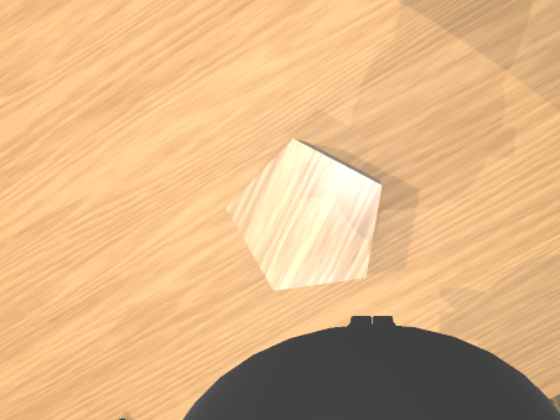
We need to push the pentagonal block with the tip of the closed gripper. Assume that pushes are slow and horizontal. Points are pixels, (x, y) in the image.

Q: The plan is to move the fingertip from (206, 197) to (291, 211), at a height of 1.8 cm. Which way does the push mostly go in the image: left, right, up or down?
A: right

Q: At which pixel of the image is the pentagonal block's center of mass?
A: (314, 215)

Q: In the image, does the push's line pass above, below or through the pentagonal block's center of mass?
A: Through it

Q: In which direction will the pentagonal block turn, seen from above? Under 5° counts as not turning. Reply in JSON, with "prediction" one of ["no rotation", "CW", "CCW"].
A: {"prediction": "no rotation"}
